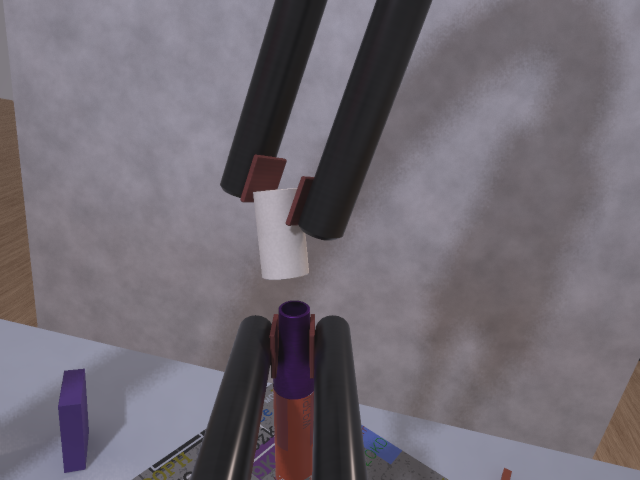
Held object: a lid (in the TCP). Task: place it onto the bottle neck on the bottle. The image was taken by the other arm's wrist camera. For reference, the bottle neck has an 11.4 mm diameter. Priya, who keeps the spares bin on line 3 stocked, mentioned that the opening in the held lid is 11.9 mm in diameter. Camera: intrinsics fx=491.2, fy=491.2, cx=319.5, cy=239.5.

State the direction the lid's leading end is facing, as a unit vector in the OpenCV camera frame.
[0.09, 0.99, 0.12]
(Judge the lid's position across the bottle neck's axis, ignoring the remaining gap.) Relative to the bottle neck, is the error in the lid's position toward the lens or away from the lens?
Toward the lens
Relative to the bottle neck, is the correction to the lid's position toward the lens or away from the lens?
Away from the lens
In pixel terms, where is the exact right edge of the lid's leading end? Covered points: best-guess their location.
(309,272)
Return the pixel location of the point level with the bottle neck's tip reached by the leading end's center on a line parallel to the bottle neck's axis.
(286,310)
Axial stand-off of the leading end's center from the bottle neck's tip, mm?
14.4 mm
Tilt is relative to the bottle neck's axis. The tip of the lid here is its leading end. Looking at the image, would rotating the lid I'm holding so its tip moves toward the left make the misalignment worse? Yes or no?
No
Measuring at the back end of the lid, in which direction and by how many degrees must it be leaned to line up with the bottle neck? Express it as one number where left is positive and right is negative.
-5°
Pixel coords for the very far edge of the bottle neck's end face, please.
(294,300)
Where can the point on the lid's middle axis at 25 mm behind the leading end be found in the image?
(278,202)
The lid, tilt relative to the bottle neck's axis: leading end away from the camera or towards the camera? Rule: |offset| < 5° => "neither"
Towards
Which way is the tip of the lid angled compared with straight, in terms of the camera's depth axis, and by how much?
Toward the camera, 18°
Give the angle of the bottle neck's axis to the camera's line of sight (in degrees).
57°
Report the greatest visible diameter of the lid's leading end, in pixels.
47 px
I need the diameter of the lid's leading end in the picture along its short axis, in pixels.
9 px
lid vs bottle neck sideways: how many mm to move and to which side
2.9 mm, right
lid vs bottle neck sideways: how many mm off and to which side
2.9 mm, left
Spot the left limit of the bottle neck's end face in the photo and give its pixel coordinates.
(278,308)
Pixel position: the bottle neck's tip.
(294,308)
